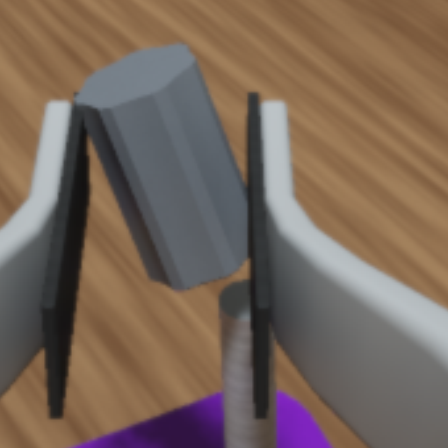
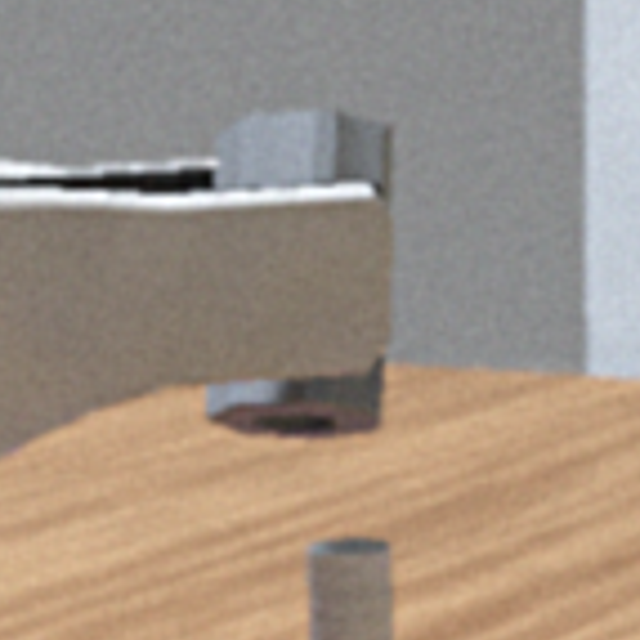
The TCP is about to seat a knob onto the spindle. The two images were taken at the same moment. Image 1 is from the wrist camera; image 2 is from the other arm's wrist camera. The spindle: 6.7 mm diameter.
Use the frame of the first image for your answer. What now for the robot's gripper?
Swing the knob's back end 18° right and 12° to the near side, pivoting on its lower end. Move the knob 4.4 mm right and 2.3 mm to the far side. Then guide it straight on.
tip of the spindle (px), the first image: [246, 299]
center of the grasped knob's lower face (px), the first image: [207, 253]
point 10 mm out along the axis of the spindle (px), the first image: [244, 234]
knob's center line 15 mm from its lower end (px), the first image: [161, 140]
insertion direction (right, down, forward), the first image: [0.04, 0.89, 0.46]
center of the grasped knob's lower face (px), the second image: [296, 423]
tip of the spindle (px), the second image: [349, 546]
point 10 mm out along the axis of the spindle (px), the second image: [345, 421]
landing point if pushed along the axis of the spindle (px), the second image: [299, 540]
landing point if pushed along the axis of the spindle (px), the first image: [209, 315]
